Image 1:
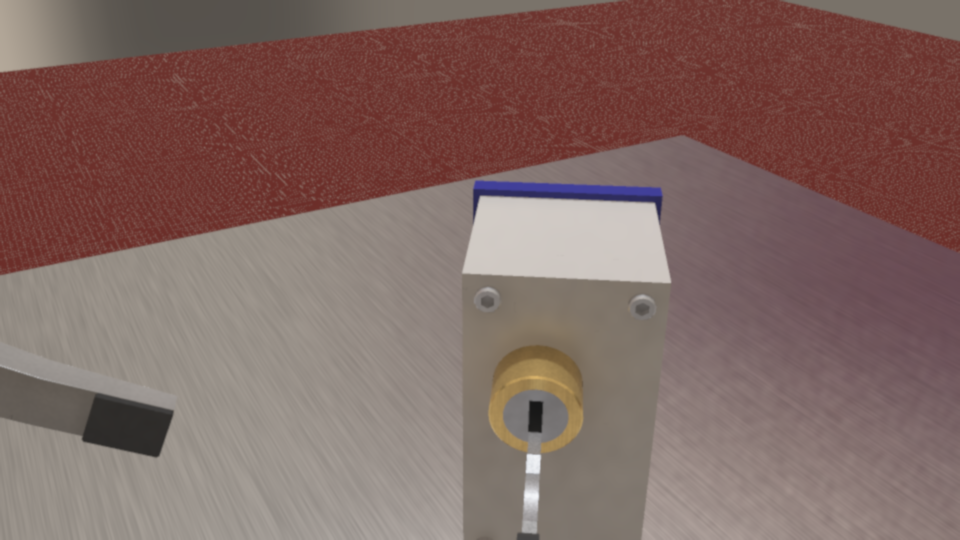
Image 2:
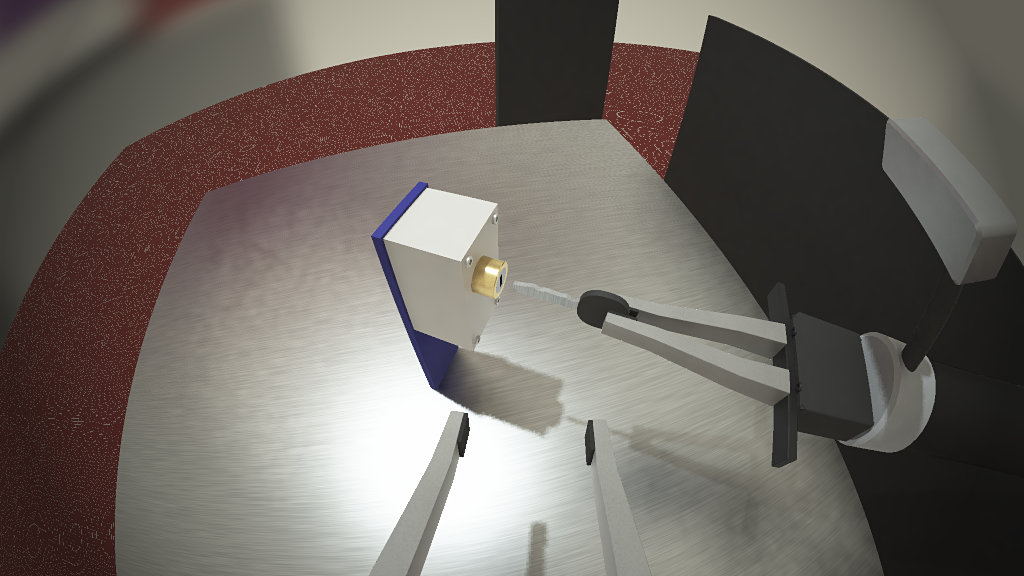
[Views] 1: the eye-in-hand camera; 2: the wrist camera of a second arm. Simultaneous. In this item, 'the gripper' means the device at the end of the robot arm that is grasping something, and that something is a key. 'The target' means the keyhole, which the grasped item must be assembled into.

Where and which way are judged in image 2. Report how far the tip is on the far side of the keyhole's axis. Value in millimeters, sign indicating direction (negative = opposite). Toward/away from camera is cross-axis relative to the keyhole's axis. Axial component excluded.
0.2

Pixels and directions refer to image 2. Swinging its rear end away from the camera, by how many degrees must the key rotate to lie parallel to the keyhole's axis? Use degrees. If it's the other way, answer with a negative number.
0

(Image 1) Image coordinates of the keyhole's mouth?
(535,416)

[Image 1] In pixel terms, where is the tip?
(535,438)

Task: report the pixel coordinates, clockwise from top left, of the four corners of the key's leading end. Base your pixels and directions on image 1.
(528,433), (541,433), (541,443), (528,442)

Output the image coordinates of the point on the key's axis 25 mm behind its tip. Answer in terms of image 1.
(529,526)

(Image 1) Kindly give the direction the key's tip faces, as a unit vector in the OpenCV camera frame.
[0.09, -0.46, 0.88]

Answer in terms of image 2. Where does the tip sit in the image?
(514,284)

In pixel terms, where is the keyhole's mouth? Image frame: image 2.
(501,280)

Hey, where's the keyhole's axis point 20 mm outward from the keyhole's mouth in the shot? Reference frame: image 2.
(538,291)

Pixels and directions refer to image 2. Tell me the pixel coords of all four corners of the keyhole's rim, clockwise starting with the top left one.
(502,273), (502,283), (500,287), (499,277)

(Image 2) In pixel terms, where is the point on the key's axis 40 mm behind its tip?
(590,307)

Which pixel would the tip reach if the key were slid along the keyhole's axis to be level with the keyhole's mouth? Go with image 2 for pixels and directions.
(501,280)

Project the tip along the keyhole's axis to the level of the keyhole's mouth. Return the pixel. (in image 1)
(536,417)
